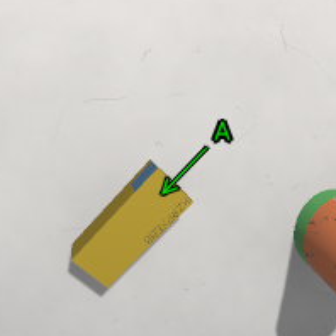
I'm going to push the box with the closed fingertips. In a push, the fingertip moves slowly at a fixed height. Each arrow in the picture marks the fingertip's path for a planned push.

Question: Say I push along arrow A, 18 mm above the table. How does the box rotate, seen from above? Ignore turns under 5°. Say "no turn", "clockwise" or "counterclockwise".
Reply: no turn
